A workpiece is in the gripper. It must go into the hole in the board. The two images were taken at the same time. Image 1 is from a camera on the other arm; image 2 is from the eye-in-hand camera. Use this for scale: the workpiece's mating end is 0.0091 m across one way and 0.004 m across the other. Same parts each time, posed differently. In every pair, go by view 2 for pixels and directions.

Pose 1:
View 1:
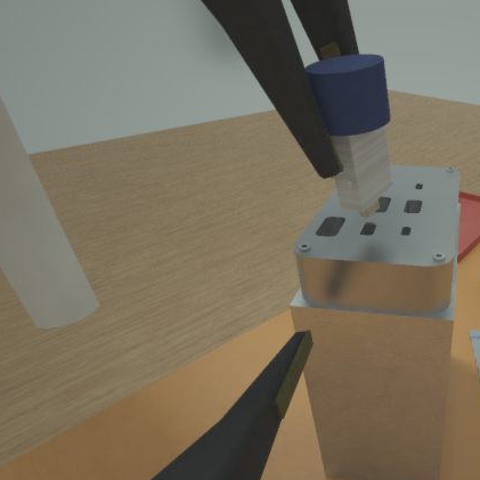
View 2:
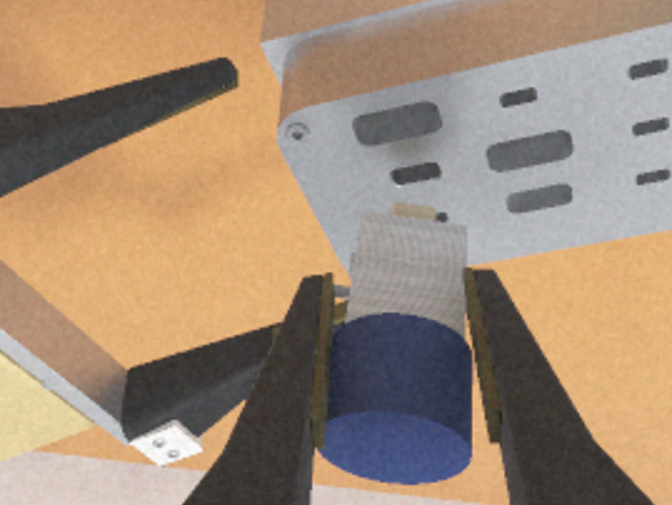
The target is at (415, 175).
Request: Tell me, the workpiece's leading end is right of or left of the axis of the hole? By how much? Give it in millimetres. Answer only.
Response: 1.0 mm left

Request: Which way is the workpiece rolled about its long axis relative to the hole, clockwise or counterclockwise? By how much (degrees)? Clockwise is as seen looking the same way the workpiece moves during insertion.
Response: 22° clockwise
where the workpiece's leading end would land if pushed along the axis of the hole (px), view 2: (411, 180)
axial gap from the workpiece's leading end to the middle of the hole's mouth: 8.2 mm

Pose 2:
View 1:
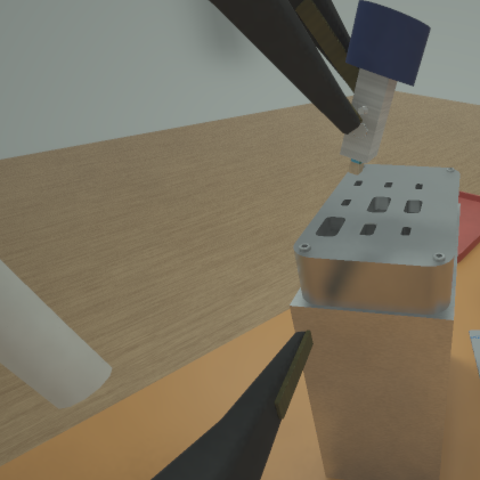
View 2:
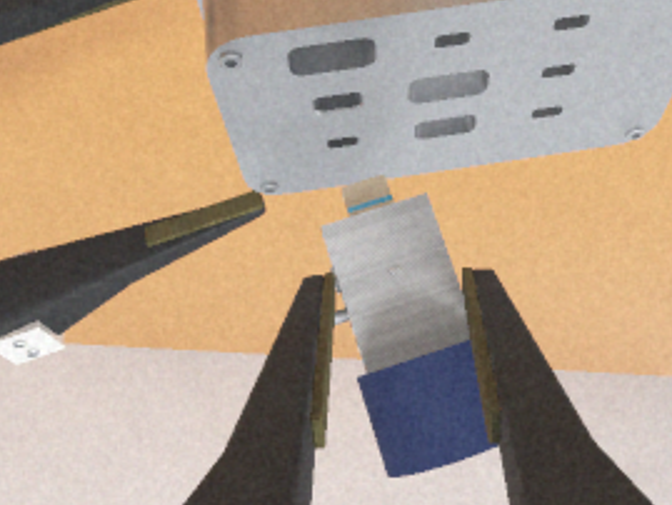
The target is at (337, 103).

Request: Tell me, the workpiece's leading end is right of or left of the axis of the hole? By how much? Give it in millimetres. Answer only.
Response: 2.4 mm right

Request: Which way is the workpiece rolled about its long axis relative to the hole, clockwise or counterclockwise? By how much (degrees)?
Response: 0°
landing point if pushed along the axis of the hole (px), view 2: (347, 89)
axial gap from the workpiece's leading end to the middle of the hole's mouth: 22.9 mm

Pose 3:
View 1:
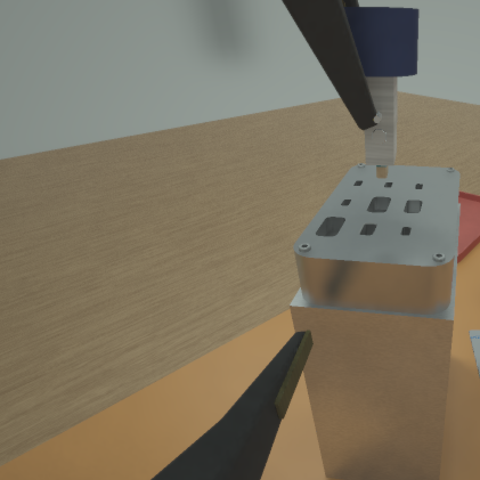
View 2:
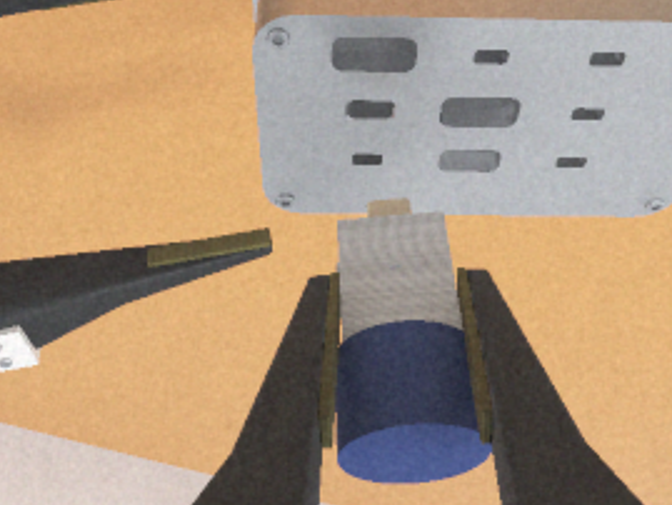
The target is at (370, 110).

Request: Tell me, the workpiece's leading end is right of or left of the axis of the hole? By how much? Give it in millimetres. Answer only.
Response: 2.8 mm right

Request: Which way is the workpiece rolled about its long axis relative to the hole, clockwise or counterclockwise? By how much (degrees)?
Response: 6° counterclockwise
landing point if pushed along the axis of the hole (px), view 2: (384, 130)
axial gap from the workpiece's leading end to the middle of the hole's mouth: 21.9 mm
